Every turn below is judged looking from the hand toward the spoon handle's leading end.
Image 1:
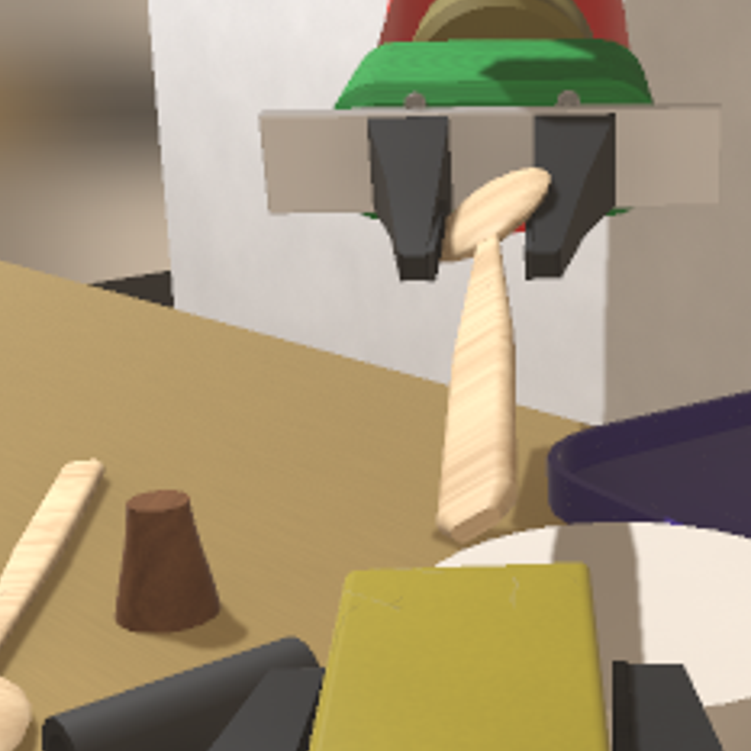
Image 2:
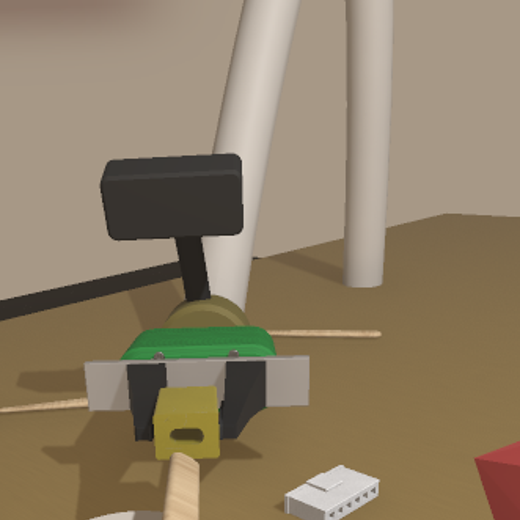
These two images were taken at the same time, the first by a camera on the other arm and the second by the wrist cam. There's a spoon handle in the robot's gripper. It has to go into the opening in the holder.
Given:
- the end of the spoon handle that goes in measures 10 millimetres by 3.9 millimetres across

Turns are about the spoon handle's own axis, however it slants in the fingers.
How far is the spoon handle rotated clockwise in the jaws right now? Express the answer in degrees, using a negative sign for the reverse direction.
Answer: 31
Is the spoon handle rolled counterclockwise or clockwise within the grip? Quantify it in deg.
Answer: 31° clockwise
